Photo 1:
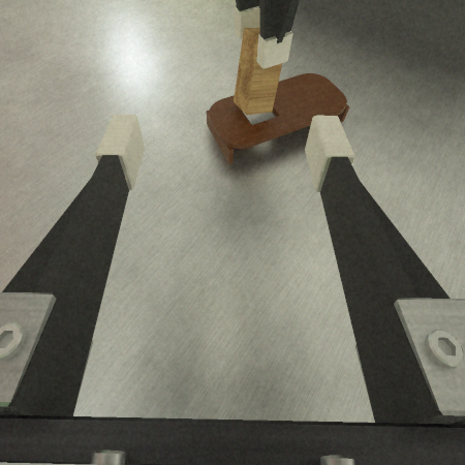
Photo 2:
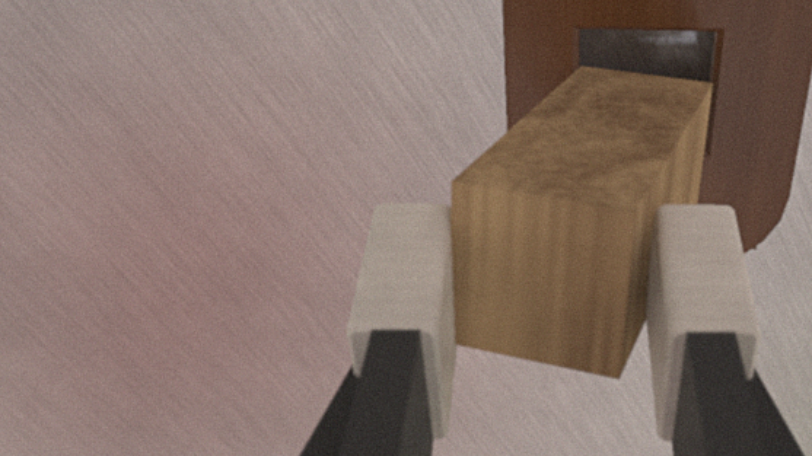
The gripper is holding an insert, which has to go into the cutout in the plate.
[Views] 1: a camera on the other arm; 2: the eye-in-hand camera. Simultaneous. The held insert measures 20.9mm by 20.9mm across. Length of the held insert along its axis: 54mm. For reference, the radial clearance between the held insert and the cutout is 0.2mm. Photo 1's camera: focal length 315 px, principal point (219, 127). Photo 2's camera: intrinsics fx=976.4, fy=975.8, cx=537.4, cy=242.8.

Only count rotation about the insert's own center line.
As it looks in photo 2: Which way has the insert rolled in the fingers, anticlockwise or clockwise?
Clockwise

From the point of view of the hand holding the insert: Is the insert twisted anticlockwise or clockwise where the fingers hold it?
Clockwise
